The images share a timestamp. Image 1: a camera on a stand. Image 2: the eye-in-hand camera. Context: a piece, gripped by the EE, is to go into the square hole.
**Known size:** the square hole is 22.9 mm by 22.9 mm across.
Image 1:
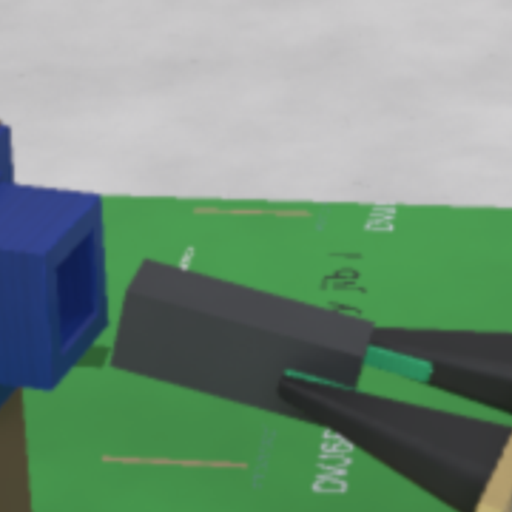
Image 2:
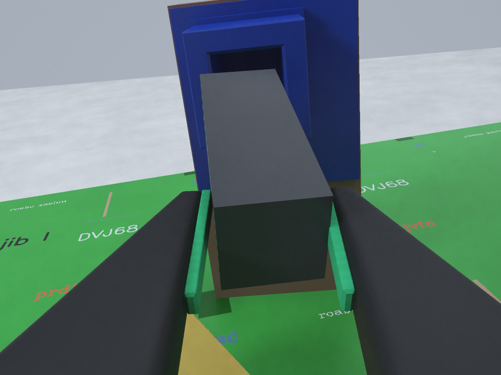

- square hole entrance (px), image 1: (77, 291)
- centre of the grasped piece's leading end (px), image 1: (127, 311)
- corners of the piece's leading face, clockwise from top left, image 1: (144, 257), (128, 331), (109, 366), (125, 290)
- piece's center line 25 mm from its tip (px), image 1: (222, 338)
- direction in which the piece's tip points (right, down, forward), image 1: [-0.96, -0.27, 0.08]
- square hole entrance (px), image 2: (249, 87)
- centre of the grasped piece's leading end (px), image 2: (239, 106)
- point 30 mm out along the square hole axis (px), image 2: (246, 110)
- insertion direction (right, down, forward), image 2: [0.03, -0.40, 0.92]
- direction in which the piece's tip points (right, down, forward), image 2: [-0.13, -0.58, 0.80]
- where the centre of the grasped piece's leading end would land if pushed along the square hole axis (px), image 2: (241, 95)
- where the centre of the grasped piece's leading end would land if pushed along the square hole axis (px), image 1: (74, 304)
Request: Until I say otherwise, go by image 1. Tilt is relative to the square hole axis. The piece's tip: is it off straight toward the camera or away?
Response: Toward, by 13°.
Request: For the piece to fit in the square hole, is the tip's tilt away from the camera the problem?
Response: No
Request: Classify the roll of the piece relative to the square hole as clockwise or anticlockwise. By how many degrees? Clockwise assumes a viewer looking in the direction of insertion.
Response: 4° clockwise
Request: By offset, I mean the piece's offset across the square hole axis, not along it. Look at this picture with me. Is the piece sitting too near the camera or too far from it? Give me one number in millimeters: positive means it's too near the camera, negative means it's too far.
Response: +1.4 mm
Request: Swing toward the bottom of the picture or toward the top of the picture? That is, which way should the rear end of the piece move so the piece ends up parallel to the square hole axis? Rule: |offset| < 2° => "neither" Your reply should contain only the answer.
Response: up
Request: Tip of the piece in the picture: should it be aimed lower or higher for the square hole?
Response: lower
